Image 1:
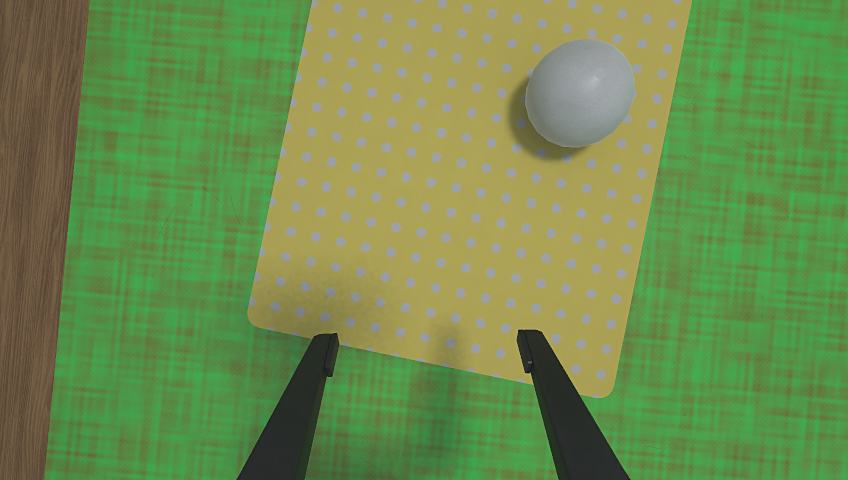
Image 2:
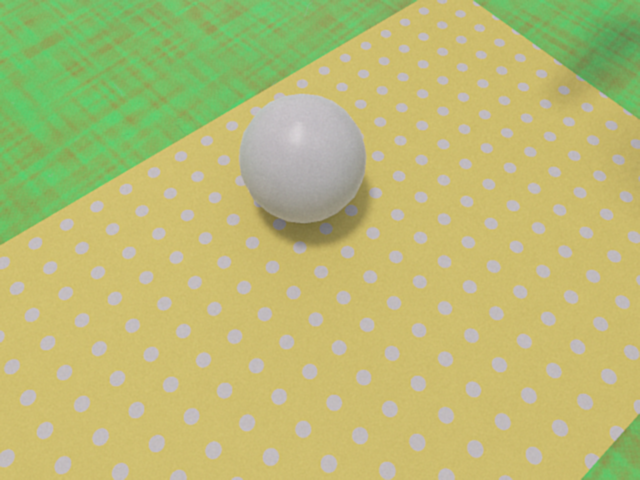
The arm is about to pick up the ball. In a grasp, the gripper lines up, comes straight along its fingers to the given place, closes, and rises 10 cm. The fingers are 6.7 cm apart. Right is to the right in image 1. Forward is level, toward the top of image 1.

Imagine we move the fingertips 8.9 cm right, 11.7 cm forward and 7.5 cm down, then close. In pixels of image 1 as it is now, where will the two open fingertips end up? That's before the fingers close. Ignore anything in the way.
(524, 100) and (642, 97)

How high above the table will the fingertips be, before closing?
3.5 cm

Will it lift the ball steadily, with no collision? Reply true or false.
true
